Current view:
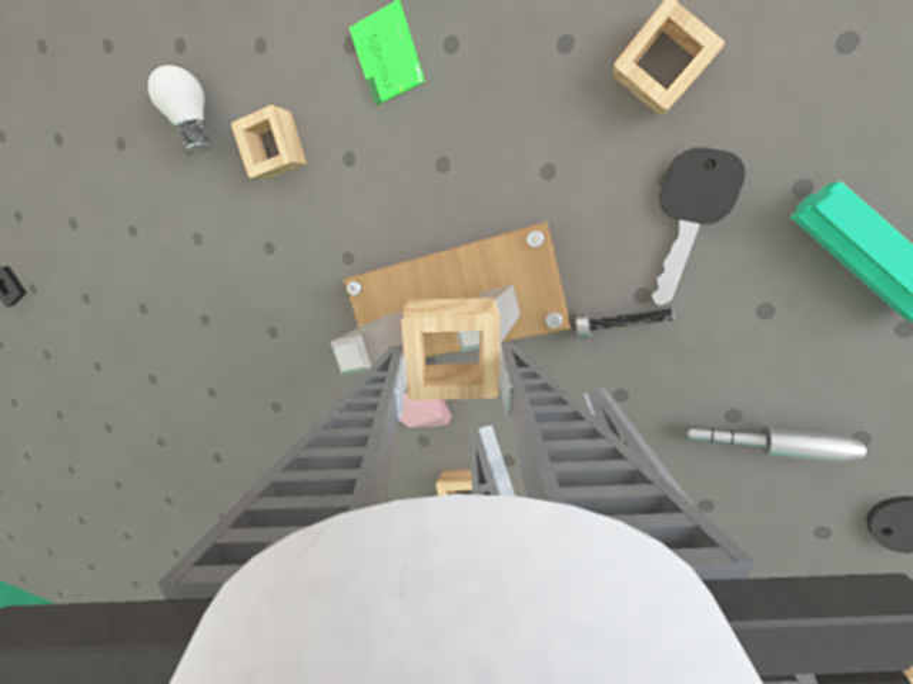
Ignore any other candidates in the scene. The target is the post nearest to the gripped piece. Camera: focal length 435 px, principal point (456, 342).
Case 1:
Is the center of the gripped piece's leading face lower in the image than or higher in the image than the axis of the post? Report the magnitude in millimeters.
higher, 1.9 mm
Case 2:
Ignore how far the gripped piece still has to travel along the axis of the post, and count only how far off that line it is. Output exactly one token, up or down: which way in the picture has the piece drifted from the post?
up
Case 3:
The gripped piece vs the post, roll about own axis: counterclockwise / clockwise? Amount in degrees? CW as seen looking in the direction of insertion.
clockwise, 16°
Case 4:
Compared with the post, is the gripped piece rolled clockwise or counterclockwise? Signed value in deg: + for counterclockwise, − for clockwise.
-16
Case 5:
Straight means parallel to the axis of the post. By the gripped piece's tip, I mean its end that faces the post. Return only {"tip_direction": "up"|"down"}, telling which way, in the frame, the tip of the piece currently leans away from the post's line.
{"tip_direction": "up"}
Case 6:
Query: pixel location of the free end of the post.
(473, 330)
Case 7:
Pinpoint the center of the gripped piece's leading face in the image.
(451, 339)
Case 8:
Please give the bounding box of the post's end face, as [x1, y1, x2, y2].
[456, 313, 491, 346]
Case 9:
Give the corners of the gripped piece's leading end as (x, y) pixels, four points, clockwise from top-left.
(405, 300), (495, 297), (494, 375), (411, 378)
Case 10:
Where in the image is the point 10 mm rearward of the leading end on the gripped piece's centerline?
(452, 355)
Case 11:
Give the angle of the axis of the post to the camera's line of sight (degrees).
20°
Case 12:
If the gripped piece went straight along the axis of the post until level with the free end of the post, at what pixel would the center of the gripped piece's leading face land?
(468, 324)
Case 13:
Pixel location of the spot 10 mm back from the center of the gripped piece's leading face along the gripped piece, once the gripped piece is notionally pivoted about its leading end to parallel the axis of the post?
(440, 349)
